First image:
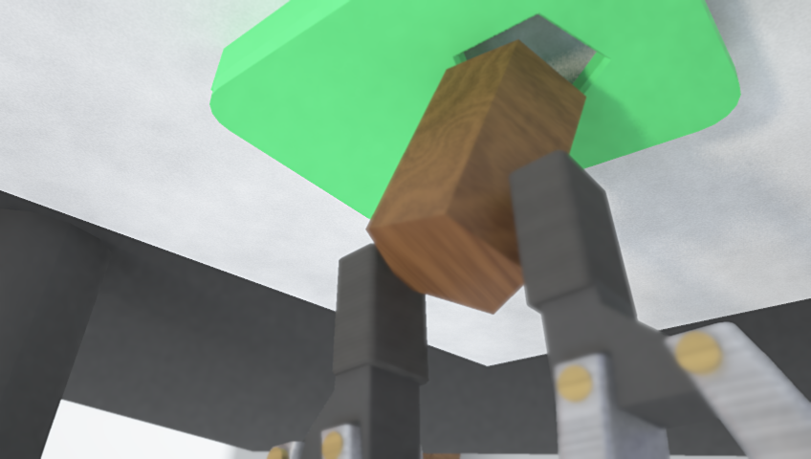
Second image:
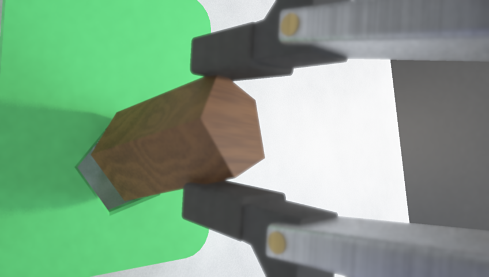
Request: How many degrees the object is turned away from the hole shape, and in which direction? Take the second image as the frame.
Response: 2° counterclockwise
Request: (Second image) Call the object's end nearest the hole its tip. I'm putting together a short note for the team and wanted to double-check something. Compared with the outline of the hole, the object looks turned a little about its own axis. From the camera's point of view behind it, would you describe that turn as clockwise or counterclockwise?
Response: Counterclockwise
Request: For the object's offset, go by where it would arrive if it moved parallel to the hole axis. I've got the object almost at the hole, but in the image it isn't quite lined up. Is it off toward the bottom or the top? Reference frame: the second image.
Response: top
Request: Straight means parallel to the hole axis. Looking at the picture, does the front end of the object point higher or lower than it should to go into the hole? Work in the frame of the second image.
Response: lower
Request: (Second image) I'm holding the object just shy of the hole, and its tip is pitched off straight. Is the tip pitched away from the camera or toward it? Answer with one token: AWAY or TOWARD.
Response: TOWARD
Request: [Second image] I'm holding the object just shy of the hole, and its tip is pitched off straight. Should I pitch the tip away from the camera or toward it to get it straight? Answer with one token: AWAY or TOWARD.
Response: AWAY
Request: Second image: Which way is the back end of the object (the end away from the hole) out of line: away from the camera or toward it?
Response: Away from the camera
